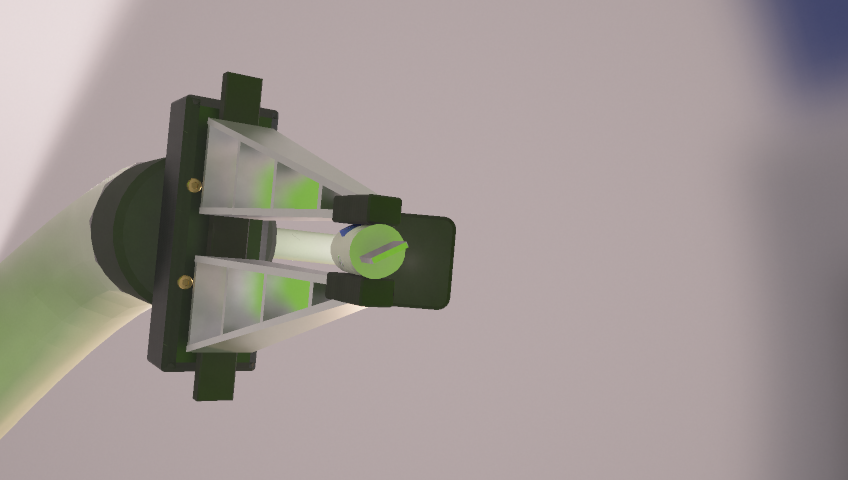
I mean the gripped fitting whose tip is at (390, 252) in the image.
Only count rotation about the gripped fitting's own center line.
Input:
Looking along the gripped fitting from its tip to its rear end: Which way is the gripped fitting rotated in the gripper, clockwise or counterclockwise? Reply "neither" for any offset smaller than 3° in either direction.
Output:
counterclockwise
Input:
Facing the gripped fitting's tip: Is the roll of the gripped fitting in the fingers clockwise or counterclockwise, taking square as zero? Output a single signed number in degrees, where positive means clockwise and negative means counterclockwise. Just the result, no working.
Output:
-29
